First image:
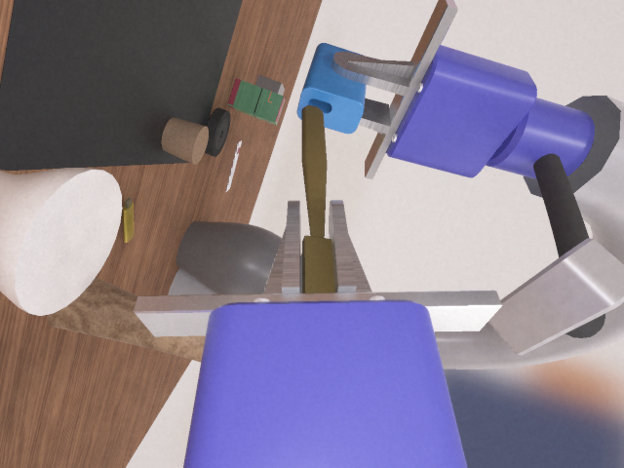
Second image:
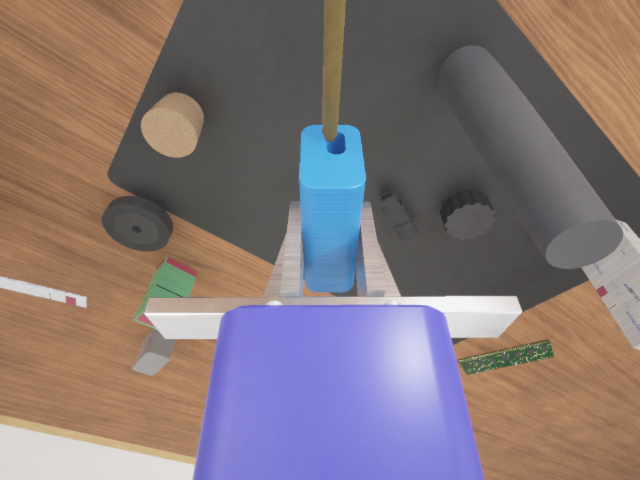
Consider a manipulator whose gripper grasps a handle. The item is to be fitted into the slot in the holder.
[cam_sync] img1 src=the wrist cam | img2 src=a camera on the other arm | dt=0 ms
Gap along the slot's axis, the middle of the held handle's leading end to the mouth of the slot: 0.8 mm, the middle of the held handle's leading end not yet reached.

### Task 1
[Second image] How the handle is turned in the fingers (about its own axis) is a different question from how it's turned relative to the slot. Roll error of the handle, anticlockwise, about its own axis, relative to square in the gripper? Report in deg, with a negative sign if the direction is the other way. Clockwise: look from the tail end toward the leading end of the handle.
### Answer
-15
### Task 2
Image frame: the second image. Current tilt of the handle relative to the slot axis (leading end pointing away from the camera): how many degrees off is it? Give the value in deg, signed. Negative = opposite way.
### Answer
10
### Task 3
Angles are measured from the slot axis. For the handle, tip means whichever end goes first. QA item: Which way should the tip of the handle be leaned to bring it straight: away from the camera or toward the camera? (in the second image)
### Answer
The tip should be leaned 10° toward the camera.
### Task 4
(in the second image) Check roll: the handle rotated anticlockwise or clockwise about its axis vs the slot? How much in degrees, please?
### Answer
1° clockwise
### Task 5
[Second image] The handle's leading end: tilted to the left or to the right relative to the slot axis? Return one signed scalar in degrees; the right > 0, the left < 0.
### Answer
-1
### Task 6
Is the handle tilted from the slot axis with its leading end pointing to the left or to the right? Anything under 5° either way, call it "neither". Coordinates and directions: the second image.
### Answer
neither
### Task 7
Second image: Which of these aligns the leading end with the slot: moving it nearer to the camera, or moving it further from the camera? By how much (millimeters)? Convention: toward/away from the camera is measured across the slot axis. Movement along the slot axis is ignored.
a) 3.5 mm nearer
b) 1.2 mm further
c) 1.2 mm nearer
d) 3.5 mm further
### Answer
a
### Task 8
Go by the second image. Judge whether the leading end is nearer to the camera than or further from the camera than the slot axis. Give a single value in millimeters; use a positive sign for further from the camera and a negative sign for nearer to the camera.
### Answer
3.5
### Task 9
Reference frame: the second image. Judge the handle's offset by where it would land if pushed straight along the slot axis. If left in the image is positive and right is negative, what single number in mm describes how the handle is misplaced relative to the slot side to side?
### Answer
+2.2 mm
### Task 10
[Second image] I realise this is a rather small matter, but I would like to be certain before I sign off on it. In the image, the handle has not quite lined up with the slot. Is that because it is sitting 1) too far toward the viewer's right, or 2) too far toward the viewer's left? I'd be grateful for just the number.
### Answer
2
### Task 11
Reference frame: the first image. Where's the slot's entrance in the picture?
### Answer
(320, 106)
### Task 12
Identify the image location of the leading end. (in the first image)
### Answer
(312, 108)
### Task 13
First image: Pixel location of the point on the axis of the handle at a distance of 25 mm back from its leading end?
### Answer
(313, 137)
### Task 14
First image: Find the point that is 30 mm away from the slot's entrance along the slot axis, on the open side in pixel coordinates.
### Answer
(311, 139)
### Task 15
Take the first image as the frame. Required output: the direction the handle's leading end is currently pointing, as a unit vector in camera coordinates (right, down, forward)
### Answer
[-0.02, -0.78, 0.62]
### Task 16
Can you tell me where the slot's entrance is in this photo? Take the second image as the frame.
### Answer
(335, 142)
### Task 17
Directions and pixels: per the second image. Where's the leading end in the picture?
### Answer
(329, 134)
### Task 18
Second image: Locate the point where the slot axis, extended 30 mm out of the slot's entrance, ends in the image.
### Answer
(339, 47)
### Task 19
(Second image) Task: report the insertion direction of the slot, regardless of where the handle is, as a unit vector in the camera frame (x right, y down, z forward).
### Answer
[0.00, 0.66, 0.75]
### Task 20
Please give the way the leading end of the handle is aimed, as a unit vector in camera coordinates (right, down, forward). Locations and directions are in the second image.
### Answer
[-0.01, 0.52, 0.85]
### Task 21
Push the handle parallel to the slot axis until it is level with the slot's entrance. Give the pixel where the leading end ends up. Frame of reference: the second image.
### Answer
(329, 136)
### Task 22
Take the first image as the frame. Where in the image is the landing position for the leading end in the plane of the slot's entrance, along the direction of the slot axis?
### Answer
(312, 107)
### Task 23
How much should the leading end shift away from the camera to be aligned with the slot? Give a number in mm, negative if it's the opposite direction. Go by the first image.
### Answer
-2.0
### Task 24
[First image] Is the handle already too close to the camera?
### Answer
No
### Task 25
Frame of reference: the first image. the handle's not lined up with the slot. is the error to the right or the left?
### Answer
to the left
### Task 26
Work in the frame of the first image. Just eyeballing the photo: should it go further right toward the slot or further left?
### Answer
It should go further right.
